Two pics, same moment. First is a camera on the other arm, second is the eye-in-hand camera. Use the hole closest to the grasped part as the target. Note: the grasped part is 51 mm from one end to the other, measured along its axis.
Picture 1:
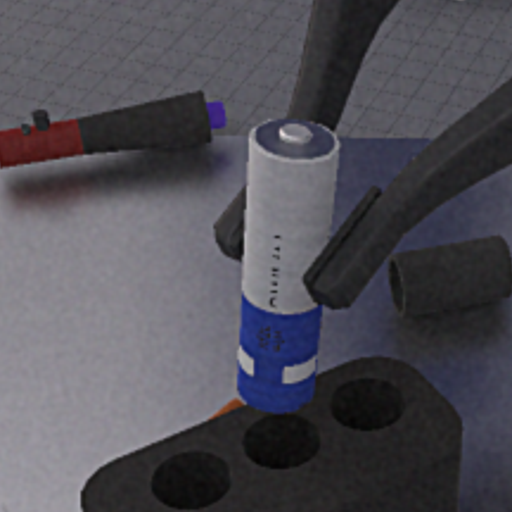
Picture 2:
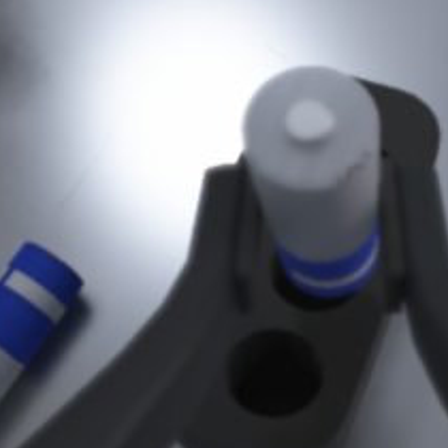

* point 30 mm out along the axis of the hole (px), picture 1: (270, 315)
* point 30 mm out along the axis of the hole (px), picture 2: (315, 187)
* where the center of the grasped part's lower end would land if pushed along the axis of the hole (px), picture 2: (329, 278)
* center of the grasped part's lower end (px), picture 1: (275, 390)
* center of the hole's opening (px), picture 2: (316, 269)
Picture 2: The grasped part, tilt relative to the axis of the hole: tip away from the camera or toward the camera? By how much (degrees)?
away, 8 degrees
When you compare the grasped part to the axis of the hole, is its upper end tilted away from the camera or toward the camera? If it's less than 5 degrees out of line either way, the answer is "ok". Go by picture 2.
toward
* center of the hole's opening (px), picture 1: (281, 440)
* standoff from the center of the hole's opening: 10.6 mm
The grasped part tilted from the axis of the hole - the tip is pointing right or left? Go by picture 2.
right
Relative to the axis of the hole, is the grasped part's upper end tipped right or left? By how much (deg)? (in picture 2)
left, 3 degrees
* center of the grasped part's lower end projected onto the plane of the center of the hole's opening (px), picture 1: (279, 431)
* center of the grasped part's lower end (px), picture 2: (329, 253)
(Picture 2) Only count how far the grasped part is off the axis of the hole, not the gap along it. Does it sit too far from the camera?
No.
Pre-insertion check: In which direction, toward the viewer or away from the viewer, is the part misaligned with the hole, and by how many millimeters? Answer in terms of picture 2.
Toward the viewer, 1.6 mm
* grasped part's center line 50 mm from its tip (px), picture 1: (295, 138)
